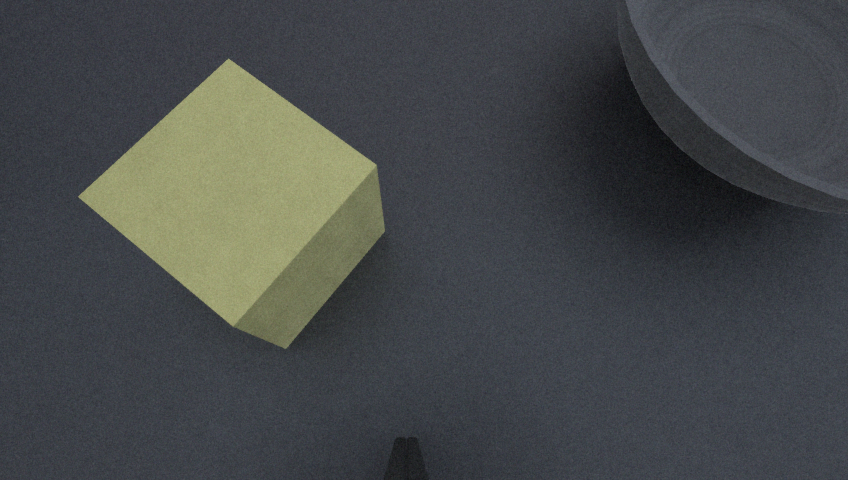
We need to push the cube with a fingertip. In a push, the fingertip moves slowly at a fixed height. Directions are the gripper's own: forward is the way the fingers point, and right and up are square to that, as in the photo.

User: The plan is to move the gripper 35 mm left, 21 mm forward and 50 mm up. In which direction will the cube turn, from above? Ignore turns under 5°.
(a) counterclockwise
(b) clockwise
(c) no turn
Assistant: c

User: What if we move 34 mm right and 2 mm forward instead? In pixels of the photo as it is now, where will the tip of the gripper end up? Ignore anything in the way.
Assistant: (524, 443)

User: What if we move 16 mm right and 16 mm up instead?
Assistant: (463, 394)

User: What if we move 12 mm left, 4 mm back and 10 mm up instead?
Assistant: (360, 424)
